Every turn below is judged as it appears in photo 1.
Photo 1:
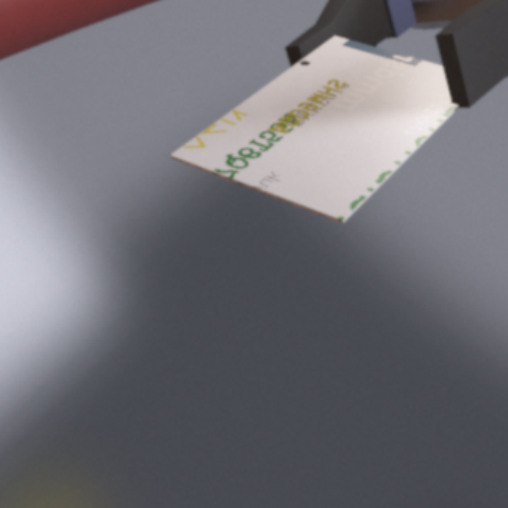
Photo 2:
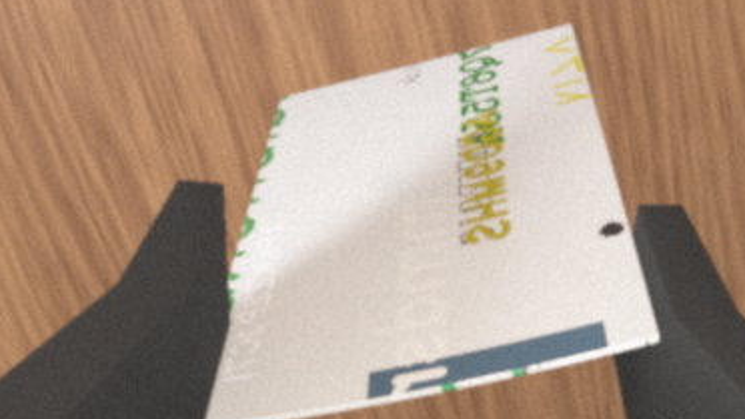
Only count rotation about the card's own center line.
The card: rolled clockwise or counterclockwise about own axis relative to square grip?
Clockwise

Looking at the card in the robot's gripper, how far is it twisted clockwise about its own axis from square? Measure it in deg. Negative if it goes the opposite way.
19.2

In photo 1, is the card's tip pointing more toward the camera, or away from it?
Toward
